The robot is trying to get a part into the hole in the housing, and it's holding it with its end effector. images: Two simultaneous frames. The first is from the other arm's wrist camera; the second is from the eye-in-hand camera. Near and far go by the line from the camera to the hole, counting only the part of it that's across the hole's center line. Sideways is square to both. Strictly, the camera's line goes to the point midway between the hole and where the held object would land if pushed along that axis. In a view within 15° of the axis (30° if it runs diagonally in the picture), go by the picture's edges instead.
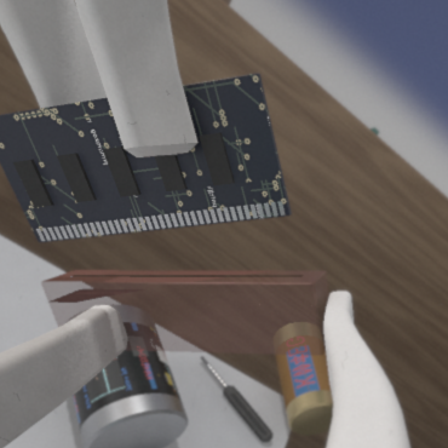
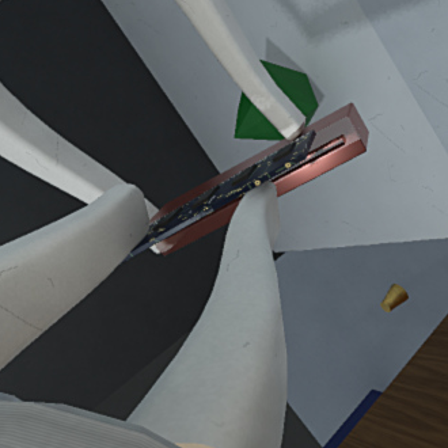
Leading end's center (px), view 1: (159, 229)
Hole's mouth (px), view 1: (183, 275)
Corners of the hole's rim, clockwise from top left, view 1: (71, 276), (77, 274), (301, 275), (298, 277)
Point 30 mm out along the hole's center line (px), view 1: (158, 177)
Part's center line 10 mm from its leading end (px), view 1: (146, 193)
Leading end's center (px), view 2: (212, 190)
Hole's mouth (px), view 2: (249, 191)
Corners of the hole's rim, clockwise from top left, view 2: (163, 233), (339, 139), (343, 145), (167, 238)
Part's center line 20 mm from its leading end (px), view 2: (194, 210)
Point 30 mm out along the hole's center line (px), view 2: (224, 226)
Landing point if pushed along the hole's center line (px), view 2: (227, 173)
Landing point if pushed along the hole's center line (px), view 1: (174, 284)
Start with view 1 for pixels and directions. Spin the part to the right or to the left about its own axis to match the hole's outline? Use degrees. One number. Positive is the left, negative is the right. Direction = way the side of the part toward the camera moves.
0.8
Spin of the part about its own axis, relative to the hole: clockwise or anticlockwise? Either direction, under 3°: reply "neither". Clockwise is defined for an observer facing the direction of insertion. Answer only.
neither
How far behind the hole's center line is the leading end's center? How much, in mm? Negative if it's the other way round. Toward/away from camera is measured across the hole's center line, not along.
-9
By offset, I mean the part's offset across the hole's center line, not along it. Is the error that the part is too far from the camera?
No
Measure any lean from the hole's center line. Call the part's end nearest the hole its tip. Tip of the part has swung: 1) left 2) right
2
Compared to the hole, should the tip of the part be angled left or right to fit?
Left.
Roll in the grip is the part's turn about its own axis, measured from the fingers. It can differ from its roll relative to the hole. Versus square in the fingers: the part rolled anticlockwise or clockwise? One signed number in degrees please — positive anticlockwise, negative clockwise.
28.2
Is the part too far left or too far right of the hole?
left
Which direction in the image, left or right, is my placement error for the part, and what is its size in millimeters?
Left, 3 mm
